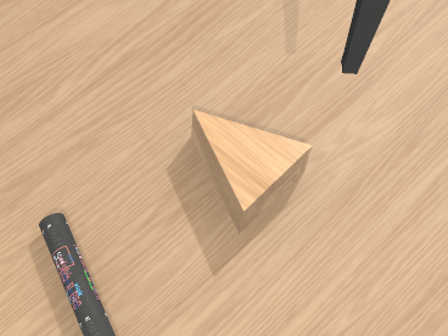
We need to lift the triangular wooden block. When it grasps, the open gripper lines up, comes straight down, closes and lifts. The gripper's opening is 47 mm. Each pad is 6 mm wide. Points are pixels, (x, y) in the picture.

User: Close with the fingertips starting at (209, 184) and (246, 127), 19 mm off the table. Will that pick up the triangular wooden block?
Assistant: Yes
